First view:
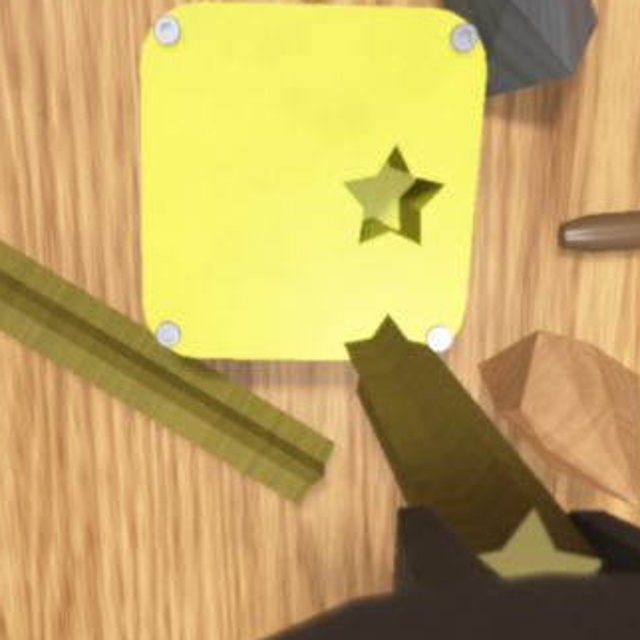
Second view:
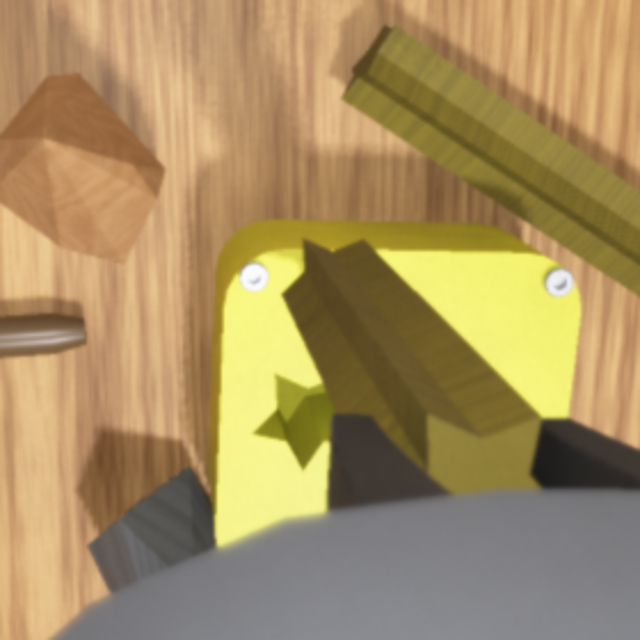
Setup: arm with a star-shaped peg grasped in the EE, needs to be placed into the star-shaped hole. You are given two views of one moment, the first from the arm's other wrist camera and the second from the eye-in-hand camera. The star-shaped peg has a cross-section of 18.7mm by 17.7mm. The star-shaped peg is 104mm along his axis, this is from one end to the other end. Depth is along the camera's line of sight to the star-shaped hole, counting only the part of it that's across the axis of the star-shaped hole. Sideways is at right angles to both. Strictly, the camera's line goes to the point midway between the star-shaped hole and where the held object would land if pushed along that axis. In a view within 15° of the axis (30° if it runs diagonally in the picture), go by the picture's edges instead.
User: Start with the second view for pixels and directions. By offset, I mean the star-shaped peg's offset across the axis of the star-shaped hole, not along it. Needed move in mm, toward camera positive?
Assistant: -27.3 mm
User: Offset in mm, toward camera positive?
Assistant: 27.3 mm
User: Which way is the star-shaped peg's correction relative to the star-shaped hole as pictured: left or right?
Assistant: Left
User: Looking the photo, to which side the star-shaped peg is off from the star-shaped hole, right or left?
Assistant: Right
